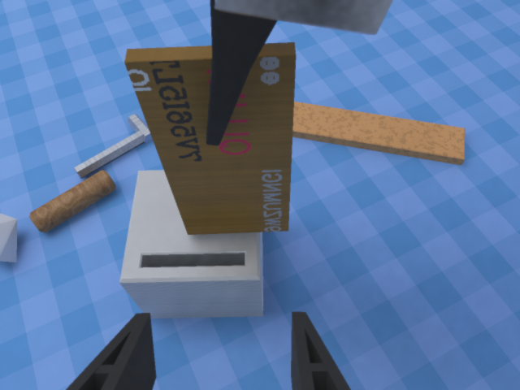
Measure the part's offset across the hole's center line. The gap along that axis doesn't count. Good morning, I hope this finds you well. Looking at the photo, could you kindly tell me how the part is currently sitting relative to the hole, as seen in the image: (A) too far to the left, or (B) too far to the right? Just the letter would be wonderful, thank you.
B
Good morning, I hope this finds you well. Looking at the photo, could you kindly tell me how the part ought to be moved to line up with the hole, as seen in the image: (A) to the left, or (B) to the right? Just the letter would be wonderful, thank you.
A
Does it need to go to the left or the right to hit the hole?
left
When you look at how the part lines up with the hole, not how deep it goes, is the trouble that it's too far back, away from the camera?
Yes
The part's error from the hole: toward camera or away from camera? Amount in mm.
Away from camera, 7.6 mm.
